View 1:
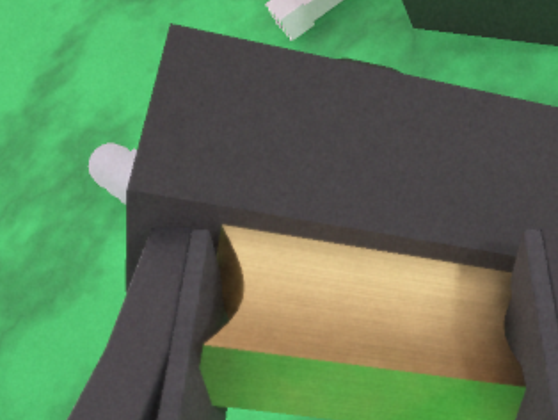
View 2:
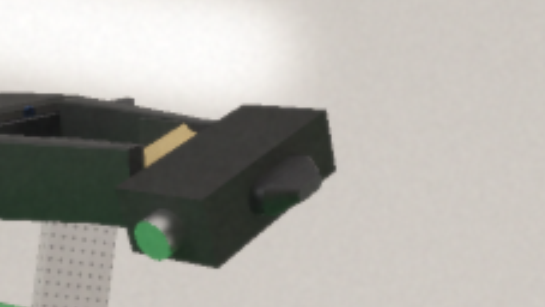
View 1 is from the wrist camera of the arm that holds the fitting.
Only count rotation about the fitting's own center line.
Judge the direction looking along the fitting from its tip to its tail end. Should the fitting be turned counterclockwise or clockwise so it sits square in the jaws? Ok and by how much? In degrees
clockwise, 15 degrees
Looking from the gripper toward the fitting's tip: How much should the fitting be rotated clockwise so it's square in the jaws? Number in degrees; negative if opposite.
-15
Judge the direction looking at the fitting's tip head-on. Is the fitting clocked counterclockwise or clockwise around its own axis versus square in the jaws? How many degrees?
counterclockwise, 15 degrees
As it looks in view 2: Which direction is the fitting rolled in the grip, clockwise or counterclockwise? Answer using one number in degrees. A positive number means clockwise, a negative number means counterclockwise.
-15
